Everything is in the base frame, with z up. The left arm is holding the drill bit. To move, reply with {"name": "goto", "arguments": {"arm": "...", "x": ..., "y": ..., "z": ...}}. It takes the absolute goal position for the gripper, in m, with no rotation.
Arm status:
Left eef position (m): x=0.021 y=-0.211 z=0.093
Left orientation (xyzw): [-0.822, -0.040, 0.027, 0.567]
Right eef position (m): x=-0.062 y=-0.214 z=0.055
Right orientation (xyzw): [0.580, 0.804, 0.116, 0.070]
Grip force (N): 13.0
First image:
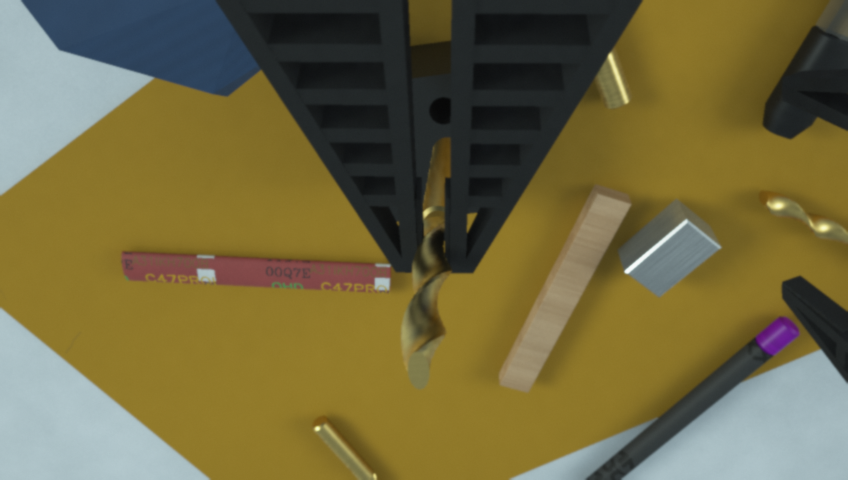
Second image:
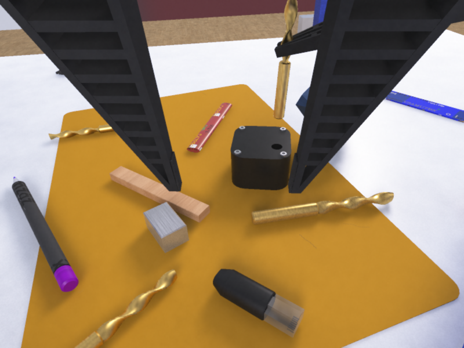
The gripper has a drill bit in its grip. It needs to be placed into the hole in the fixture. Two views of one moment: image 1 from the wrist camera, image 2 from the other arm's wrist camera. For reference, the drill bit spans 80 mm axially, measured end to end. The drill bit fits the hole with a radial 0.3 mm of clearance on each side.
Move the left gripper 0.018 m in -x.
{"name": "goto", "arguments": {"arm": "left", "x": 0.003, "y": -0.211, "z": 0.093}}

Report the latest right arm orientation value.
[0.580, 0.804, 0.116, 0.070]
